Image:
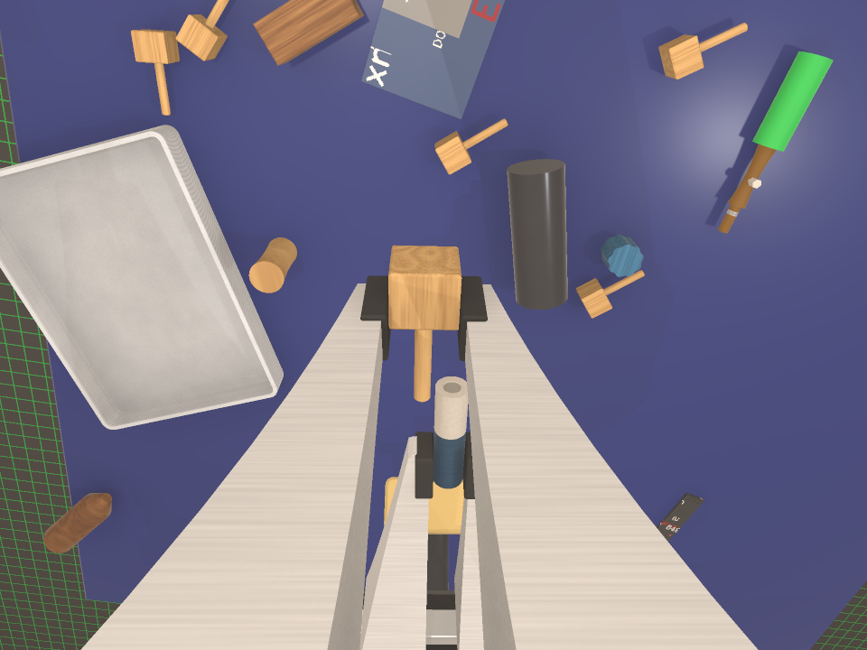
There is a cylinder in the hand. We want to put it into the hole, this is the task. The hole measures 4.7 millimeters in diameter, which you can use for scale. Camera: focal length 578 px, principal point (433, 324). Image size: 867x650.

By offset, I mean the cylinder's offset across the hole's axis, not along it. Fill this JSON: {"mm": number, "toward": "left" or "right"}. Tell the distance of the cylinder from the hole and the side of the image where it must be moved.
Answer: {"mm": 7.8, "toward": "right"}
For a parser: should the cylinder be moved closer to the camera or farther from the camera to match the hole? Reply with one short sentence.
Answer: It should be moved farther from the camera.
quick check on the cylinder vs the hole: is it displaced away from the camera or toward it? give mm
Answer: toward the camera, 12.6 mm
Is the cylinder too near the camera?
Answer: Yes
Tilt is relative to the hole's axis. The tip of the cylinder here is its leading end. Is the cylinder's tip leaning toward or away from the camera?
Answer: It's leaning toward the camera.
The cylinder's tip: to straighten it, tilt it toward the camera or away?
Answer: Away, by 2°.
